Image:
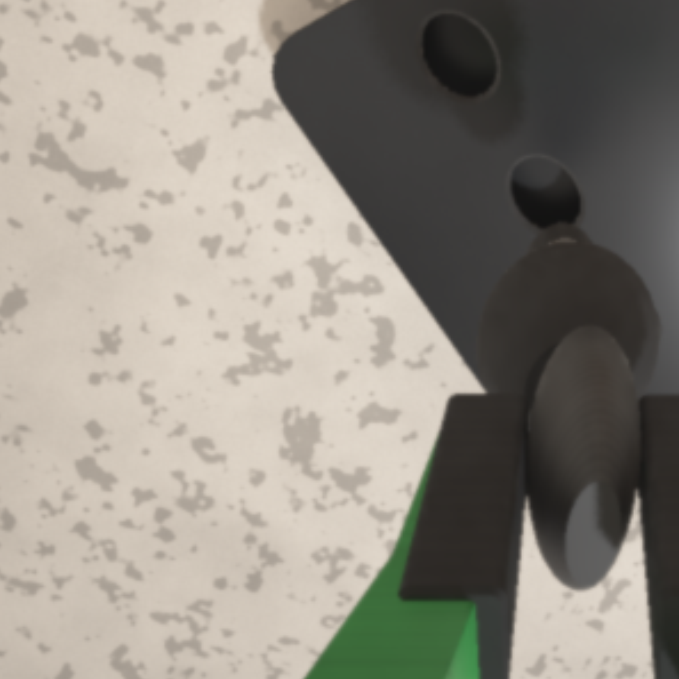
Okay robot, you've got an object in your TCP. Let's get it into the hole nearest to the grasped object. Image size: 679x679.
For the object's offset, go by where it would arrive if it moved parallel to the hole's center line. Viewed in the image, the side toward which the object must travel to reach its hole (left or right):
Left
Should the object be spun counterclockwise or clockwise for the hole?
Counterclockwise
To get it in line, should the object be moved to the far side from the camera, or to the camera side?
To the far side from the camera, 1.1 mm.
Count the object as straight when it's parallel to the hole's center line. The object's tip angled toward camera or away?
away
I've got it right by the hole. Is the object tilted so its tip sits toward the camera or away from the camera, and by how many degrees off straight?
Tip away from the camera, 3°
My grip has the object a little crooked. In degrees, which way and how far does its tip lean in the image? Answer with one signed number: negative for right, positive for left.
4°
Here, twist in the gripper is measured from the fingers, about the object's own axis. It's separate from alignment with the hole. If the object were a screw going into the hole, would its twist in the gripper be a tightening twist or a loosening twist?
It would be a tightening twist of 6 degrees.
